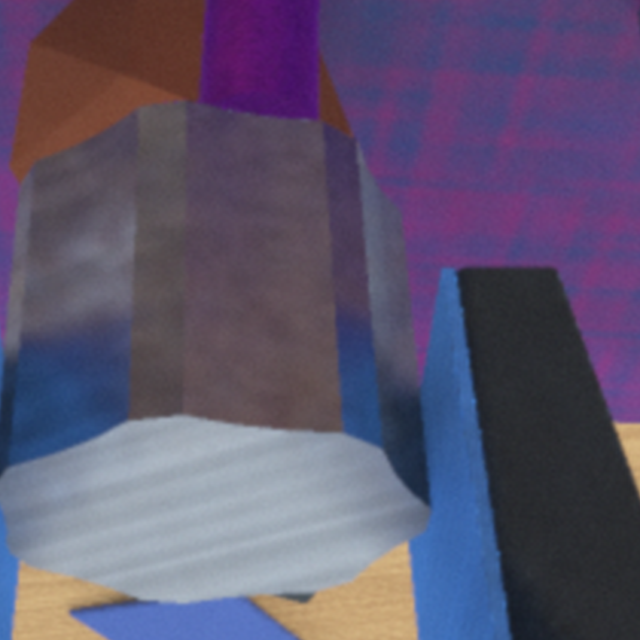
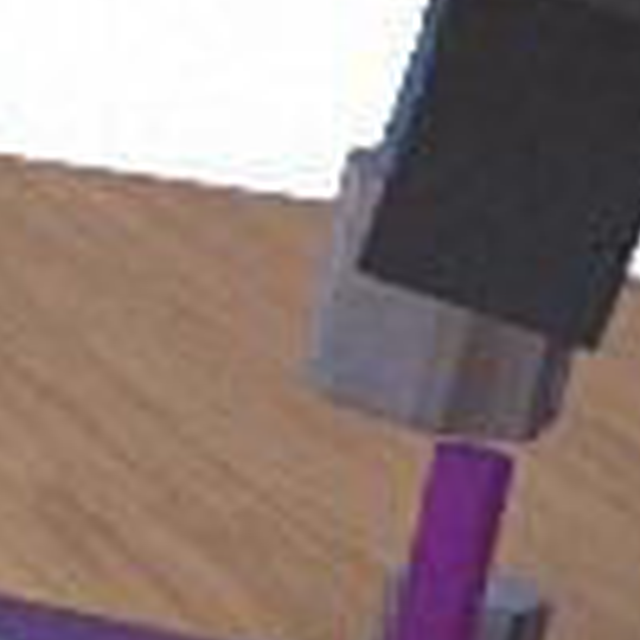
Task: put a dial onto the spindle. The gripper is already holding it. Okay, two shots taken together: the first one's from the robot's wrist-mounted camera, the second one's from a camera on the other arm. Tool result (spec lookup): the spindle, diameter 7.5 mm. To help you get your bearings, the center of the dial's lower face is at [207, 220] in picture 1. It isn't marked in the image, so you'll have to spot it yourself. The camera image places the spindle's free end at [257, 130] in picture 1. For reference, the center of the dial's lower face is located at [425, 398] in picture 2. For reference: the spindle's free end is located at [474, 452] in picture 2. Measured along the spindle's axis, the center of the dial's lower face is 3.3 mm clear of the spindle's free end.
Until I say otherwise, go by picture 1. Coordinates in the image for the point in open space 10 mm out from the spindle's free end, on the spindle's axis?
[252, 267]

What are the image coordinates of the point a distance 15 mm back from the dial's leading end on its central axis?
[208, 436]

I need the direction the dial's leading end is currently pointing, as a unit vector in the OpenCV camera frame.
[-0.01, -0.79, 0.61]

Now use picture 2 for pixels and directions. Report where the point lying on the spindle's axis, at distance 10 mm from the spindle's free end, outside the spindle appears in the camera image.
[499, 344]

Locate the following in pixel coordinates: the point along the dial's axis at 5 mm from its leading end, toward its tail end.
[438, 345]

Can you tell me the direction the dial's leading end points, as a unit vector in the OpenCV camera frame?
[-0.20, 0.94, 0.28]

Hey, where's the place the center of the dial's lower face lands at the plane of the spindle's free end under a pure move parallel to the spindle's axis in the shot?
[417, 433]

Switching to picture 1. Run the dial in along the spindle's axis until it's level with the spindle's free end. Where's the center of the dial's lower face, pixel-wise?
[210, 178]

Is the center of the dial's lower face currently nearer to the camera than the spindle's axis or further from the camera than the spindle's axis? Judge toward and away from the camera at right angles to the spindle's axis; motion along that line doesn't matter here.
further

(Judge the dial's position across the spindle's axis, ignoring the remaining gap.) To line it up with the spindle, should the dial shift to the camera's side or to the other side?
the camera's side

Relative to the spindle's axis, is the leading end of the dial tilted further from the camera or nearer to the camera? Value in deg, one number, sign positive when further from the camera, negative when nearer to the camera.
+1

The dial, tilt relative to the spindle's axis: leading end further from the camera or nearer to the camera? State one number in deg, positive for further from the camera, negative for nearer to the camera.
+1

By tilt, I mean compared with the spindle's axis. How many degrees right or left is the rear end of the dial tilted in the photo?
3° right.

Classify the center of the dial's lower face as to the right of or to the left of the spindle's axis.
left

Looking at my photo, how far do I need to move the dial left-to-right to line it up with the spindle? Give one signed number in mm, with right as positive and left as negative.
+2.8 mm
